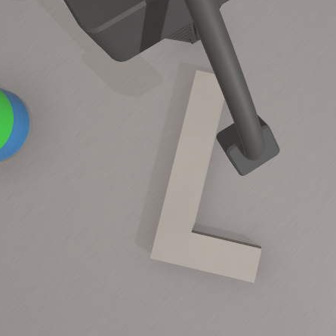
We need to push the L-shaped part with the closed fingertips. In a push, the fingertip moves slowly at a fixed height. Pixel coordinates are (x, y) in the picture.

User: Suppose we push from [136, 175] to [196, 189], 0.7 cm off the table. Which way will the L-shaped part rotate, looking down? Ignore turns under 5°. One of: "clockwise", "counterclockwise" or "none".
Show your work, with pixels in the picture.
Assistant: In the picture, it goes mostly right.
The center of mass is at [199, 190].
The push's line passes through the center of mass.
Pushing right, through the center of mass, slides it with almost no turn.
Answer: none
